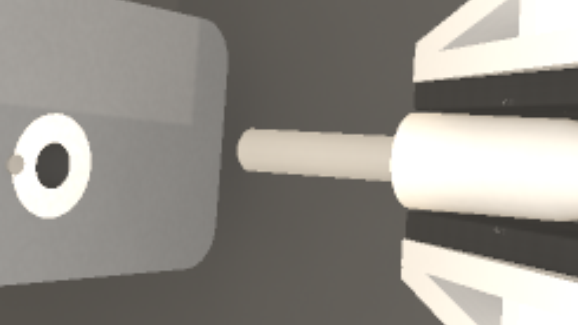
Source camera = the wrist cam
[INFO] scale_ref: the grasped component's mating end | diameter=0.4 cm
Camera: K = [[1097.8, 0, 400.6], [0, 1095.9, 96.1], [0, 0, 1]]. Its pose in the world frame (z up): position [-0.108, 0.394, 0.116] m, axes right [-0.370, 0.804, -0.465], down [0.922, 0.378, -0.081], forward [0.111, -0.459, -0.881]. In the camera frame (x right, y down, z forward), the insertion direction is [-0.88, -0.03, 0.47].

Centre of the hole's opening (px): (53, 165)
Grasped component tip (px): (245, 149)
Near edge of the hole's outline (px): (35, 164)
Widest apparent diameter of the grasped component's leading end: 29 px
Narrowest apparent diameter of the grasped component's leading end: 17 px
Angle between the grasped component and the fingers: 39°
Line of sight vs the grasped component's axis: 54°
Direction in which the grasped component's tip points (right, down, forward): [-0.88, -0.03, 0.47]
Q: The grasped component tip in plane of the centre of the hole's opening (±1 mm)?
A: No
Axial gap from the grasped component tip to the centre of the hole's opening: 20.4 mm
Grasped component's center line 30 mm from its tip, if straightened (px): (542, 168)
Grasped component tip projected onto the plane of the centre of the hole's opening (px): (85, 139)
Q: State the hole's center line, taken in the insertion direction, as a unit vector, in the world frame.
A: [0.35, -0.94, 0.00]
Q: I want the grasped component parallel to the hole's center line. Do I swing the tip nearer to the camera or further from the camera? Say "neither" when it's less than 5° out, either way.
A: neither
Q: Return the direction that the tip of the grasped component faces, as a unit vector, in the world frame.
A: [0.35, -0.94, 0.00]
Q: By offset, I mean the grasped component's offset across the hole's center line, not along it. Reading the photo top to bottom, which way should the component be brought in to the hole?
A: Toward the bottom
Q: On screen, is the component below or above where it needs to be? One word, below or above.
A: above
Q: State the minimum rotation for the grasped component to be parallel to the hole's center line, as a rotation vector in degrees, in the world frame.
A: [0, 0, 0]
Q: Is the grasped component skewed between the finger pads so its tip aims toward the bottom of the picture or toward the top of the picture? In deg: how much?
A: 0°
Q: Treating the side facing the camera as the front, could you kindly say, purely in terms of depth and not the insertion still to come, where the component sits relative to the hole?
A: Behind it
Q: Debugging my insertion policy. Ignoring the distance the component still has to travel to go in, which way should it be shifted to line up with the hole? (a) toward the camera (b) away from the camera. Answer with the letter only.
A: a
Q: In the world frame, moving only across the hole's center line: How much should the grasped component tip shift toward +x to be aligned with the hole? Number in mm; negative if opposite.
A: +2.7
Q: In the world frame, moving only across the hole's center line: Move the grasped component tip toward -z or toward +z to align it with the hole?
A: +z
